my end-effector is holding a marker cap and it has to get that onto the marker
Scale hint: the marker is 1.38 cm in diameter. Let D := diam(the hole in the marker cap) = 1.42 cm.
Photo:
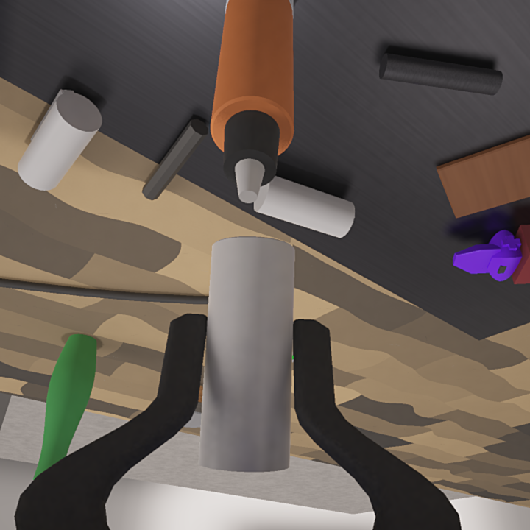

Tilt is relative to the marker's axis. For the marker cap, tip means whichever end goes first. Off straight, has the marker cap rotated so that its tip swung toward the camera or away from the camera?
Toward the camera
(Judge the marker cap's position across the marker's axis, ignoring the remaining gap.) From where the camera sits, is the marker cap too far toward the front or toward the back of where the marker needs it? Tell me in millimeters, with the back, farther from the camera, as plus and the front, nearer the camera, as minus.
+0.9 mm
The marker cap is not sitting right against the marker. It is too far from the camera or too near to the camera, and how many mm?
Too far from the camera, by 0.9 mm.
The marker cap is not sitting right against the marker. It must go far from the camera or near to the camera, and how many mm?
Near to the camera, by 0.9 mm.
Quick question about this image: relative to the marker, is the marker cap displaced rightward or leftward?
It's displaced rightward.
